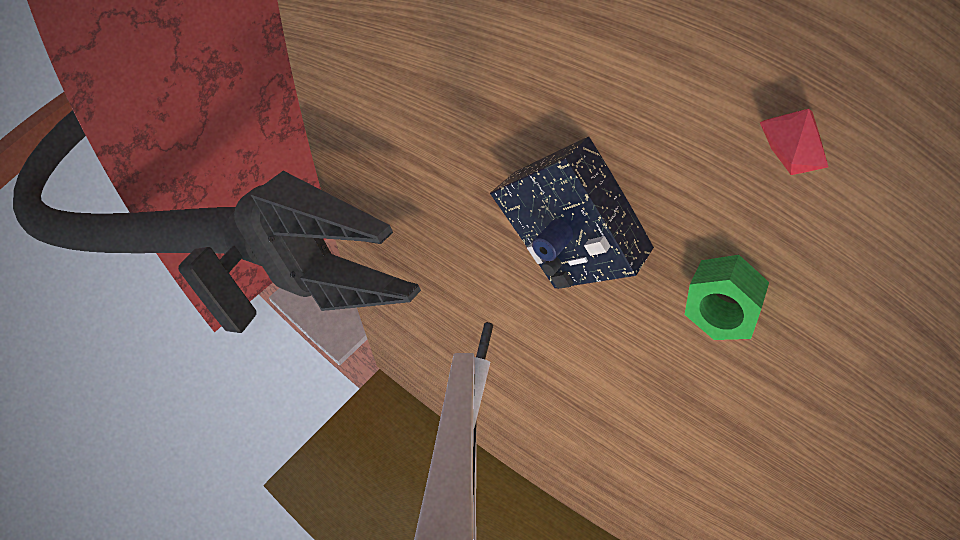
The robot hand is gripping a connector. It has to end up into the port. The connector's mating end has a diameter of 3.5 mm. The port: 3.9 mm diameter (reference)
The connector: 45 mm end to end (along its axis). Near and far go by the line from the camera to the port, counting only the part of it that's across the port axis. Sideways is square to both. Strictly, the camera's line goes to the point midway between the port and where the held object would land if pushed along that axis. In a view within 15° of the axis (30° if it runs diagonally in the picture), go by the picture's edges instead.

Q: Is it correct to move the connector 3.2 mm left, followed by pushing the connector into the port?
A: No. Swing the connector's tail end 28° left and 11° to the near side, pivoting on its tip. Then make that move, and push it straight in.
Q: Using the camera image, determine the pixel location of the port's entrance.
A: [543, 250]
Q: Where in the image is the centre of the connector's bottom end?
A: [489, 323]
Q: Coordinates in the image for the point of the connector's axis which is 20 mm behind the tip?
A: [476, 375]
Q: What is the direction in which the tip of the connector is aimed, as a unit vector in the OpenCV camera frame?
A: [0.23, -0.91, 0.34]
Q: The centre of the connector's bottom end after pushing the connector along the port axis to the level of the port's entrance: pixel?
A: [549, 255]
